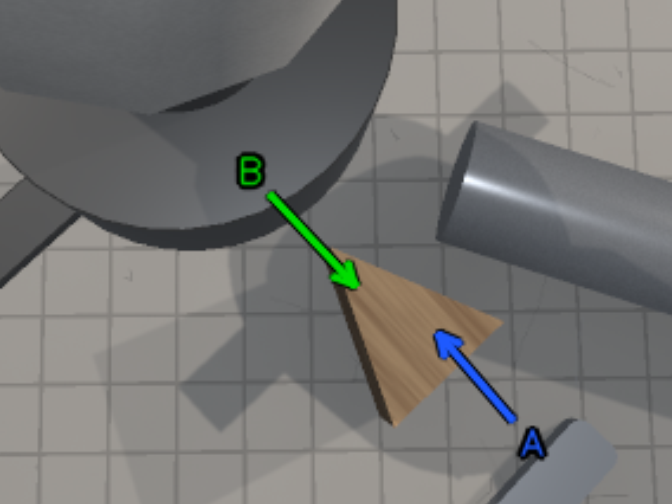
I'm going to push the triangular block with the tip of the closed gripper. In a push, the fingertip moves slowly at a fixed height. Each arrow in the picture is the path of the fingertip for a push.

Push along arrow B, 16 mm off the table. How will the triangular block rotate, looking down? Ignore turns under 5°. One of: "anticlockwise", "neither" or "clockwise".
neither
